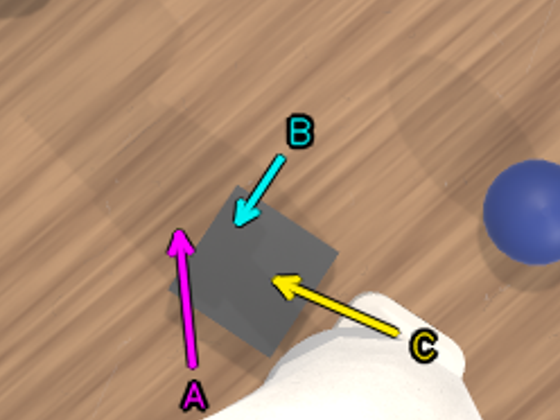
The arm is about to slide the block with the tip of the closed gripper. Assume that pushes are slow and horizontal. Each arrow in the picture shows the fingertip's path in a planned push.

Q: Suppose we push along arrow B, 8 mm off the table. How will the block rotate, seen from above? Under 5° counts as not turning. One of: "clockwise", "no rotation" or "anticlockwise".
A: anticlockwise
